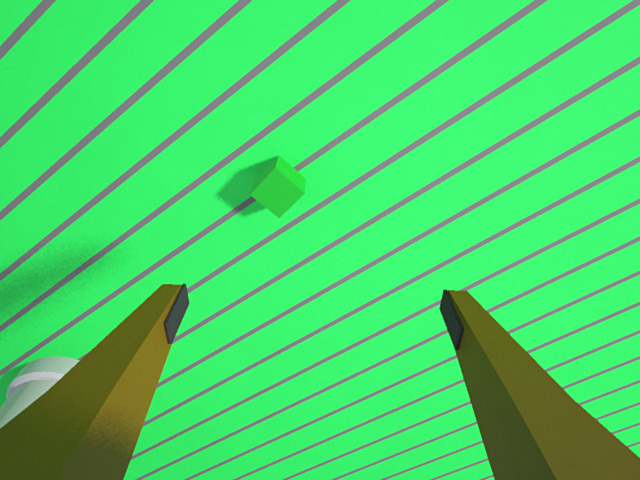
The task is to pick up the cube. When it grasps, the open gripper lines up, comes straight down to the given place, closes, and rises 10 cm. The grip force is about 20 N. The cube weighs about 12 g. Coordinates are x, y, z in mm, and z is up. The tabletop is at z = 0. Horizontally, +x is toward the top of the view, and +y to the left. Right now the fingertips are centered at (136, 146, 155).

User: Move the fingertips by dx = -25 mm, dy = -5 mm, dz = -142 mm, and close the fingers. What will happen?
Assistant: A finger hits the cube on the way in.
